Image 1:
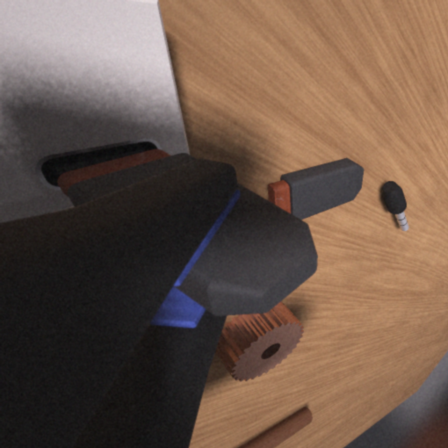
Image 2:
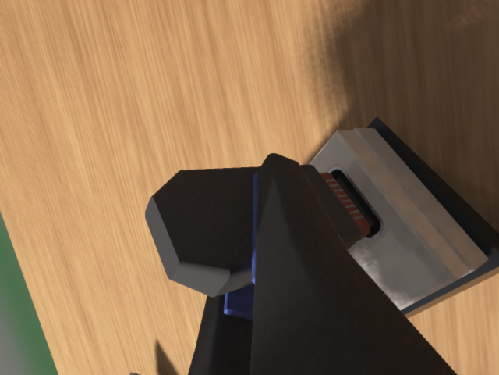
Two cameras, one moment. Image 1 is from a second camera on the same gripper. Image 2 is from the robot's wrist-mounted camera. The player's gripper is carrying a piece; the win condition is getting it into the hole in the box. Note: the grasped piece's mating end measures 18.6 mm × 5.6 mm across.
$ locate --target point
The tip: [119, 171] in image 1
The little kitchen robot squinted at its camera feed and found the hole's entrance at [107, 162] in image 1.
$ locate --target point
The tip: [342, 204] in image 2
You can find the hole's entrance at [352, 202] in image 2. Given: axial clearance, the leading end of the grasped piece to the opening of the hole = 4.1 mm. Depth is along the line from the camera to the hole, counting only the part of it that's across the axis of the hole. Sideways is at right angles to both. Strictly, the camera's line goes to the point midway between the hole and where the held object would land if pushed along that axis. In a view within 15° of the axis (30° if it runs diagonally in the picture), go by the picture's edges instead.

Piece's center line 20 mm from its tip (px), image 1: [187, 215]
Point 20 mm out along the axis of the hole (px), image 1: [170, 206]
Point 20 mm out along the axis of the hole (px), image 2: [297, 214]
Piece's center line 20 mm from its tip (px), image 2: [282, 215]
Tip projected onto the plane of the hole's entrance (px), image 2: [352, 202]
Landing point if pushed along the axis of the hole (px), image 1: [106, 162]

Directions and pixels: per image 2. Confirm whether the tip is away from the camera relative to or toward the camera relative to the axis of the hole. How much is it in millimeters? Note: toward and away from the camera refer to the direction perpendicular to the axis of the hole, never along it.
0.0 mm

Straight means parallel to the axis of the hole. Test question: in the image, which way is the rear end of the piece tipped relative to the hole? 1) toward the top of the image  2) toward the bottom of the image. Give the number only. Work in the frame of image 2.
1

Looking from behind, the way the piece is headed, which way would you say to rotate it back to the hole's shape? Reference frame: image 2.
Clockwise.

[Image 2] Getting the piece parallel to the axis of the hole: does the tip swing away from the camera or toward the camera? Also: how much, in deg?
1° away
